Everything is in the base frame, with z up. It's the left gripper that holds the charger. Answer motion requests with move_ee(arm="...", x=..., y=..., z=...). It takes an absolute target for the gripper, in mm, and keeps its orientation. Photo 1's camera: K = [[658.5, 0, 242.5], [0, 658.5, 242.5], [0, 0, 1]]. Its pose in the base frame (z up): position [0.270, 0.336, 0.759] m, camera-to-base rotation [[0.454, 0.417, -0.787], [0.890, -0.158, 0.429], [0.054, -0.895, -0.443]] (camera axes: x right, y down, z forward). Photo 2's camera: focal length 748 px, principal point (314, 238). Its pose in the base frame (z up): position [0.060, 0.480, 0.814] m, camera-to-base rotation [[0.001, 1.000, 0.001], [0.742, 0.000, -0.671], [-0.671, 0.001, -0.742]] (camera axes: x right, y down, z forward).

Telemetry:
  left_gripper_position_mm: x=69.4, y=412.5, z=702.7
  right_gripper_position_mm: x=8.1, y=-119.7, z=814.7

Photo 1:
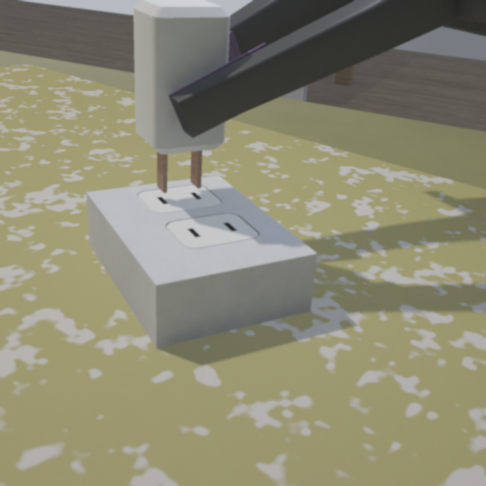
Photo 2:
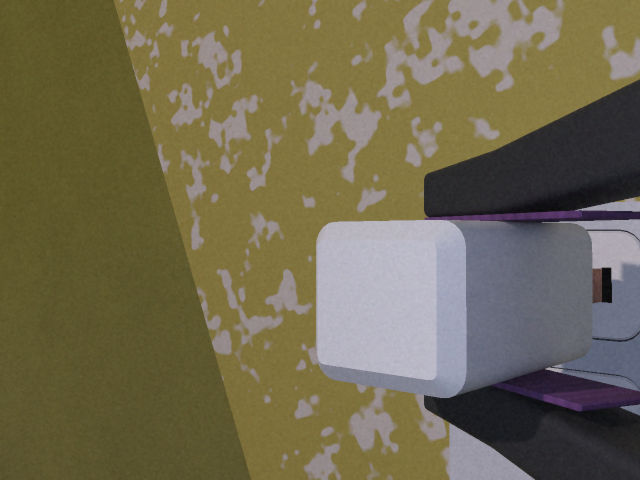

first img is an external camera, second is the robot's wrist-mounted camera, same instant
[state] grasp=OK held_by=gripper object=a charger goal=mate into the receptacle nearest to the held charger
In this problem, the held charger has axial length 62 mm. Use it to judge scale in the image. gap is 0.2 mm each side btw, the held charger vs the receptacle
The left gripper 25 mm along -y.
move_ee(arm="left", x=69.4, y=387.5, z=702.7)

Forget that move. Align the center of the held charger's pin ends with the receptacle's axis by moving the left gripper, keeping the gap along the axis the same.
move_ee(arm="left", x=69.6, y=412.6, z=702.7)
